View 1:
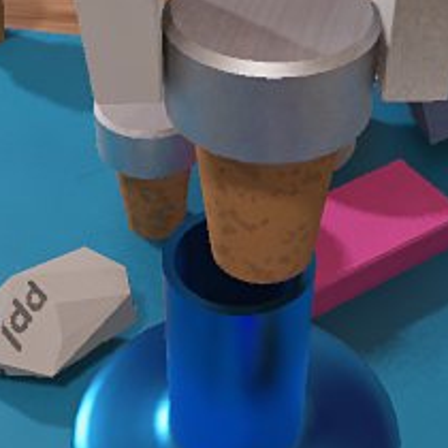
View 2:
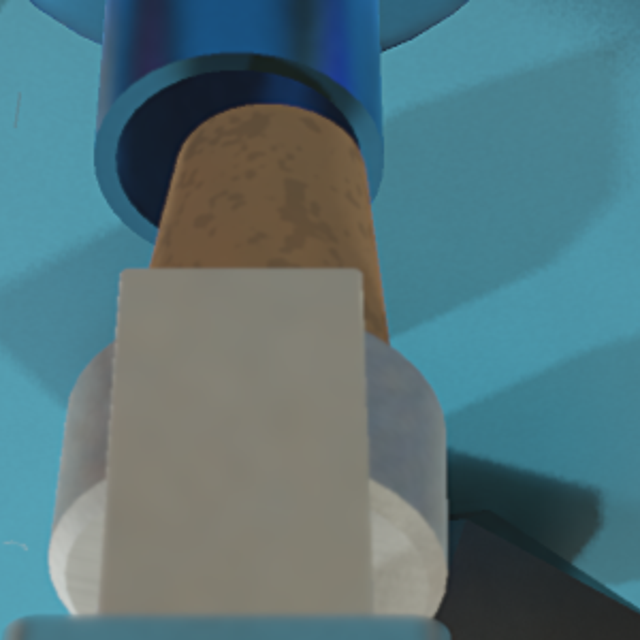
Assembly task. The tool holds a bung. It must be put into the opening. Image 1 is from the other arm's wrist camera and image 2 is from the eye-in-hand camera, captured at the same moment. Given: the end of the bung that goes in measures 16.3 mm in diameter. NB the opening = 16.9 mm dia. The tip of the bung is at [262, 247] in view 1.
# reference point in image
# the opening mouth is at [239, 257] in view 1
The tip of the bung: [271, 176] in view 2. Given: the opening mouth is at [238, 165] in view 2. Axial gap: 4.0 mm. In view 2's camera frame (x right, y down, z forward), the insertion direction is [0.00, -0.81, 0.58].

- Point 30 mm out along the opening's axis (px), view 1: [243, 63]
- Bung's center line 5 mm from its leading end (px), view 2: [268, 230]
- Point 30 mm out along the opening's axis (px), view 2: [231, 514]
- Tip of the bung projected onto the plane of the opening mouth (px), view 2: [271, 135]
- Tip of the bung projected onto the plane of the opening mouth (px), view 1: [261, 270]
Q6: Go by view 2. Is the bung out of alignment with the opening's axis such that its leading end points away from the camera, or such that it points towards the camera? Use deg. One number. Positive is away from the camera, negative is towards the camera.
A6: 0
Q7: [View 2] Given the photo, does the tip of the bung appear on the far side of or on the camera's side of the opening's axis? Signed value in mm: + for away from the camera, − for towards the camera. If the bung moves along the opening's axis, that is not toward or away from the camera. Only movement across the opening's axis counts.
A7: -2.8
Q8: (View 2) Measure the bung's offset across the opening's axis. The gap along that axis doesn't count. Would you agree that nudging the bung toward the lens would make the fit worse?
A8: Yes
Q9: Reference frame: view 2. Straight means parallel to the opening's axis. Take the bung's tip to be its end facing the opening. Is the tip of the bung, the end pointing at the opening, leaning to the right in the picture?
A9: Yes
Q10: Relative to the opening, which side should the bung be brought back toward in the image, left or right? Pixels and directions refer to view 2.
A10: Left
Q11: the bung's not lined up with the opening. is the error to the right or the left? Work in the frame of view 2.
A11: to the right
